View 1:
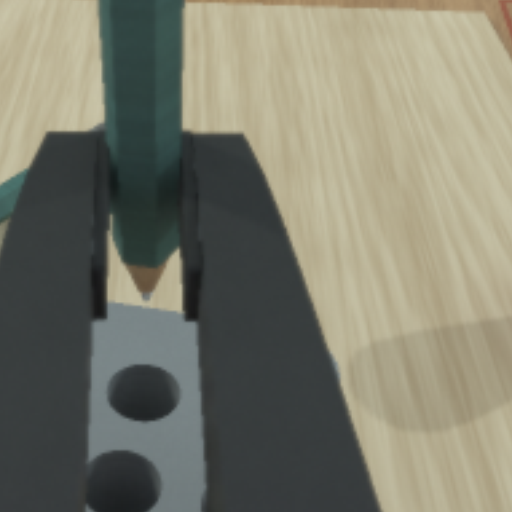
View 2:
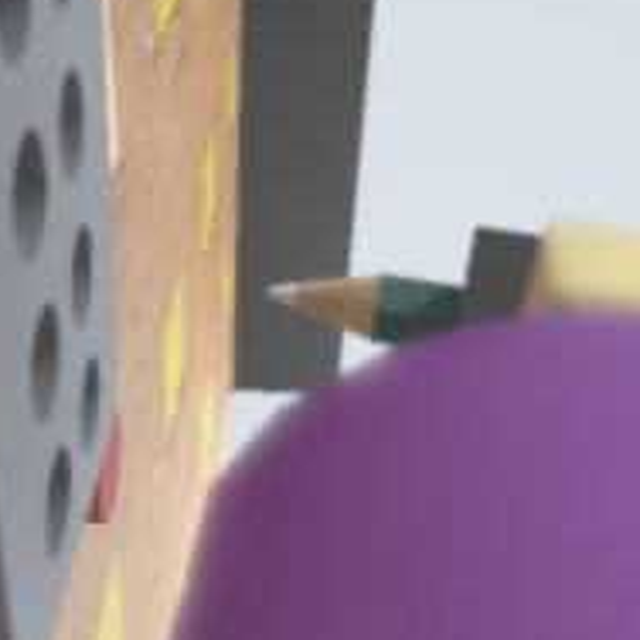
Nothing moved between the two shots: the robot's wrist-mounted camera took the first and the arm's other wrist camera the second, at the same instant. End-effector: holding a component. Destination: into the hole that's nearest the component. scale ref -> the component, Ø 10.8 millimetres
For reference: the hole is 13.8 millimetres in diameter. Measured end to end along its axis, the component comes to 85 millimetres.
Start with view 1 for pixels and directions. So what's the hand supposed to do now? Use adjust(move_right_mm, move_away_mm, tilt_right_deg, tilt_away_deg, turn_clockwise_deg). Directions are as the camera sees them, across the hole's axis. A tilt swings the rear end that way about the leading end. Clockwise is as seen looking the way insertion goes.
adjust(-0.1, 0.8, 2, 11, 0)
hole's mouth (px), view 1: (143, 392)
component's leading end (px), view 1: (146, 299)
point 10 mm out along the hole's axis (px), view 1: (144, 354)
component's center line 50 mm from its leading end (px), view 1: (141, 69)
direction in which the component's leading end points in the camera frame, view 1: [0.05, 0.69, 0.72]
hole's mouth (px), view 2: (82, 276)
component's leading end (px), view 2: (268, 291)
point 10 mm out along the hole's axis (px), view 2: (161, 280)
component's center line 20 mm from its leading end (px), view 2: (415, 314)
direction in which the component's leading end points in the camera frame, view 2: [-0.99, -0.15, -0.02]
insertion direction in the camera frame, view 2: [-0.98, -0.05, -0.18]
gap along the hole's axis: 24 mm
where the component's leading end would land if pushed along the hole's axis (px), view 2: (81, 280)
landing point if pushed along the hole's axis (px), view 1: (143, 395)

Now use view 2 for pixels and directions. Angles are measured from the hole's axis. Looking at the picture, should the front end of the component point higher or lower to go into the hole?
lower

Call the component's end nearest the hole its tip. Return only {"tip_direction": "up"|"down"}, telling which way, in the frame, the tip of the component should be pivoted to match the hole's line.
{"tip_direction": "down"}
